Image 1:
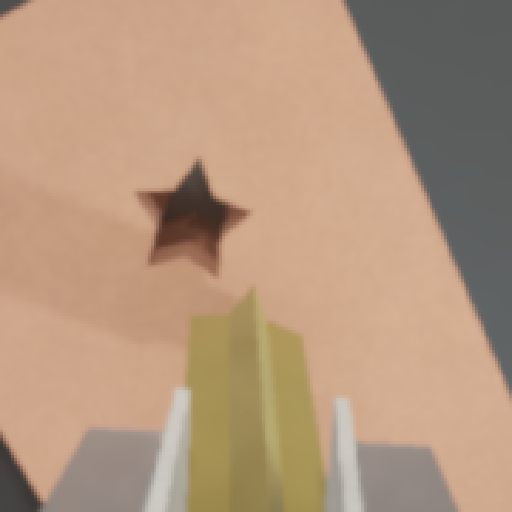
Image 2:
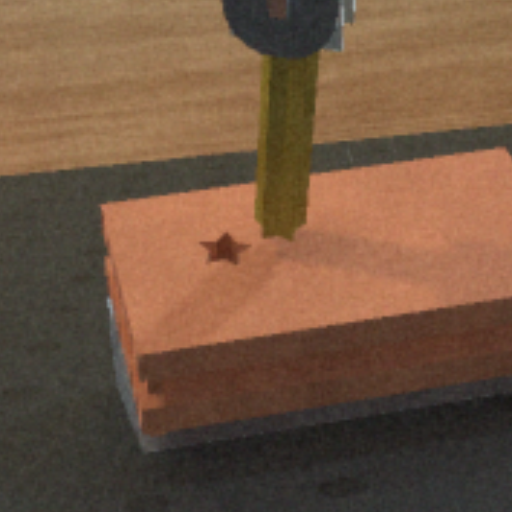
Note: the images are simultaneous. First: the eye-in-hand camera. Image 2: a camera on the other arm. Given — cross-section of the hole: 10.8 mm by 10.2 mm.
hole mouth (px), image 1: (190,222)
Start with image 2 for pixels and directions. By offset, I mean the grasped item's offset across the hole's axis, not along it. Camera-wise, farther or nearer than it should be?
Farther
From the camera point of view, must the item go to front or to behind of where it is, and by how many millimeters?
To front, 2 mm
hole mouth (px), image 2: (224,249)
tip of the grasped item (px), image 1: (243,342)
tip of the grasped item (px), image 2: (279,226)
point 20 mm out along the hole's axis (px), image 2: (224,168)
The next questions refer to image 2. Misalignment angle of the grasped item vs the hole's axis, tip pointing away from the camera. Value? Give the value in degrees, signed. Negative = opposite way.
-1
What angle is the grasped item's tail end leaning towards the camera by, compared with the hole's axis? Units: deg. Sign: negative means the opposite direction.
-1
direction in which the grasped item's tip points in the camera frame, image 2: [-0.01, 0.78, 0.63]
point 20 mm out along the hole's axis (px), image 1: (176,271)
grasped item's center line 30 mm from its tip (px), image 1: (247,465)
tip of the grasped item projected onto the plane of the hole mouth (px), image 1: (244,331)
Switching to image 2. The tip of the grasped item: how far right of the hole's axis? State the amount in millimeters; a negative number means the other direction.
11
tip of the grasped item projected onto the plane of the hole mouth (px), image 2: (278,241)
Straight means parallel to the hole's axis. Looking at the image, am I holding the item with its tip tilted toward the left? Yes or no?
Yes
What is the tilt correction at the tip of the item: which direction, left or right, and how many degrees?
Right, 2°
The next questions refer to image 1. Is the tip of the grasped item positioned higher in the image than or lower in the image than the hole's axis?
lower
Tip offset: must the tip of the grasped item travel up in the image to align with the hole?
yes
